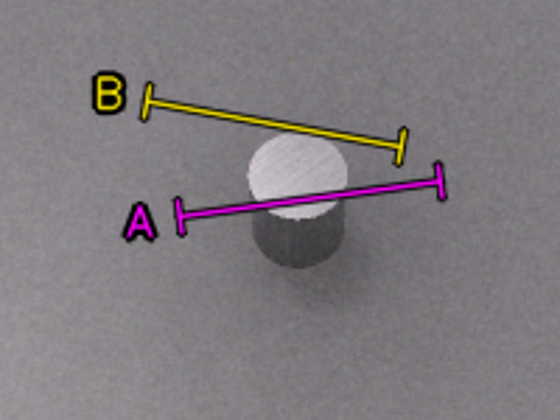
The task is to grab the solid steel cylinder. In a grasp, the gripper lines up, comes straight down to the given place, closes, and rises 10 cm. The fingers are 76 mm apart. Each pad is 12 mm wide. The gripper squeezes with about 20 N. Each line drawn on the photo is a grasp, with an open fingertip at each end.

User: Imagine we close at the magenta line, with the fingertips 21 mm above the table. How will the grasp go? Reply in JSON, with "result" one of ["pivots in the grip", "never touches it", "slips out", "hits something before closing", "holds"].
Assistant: {"result": "holds"}
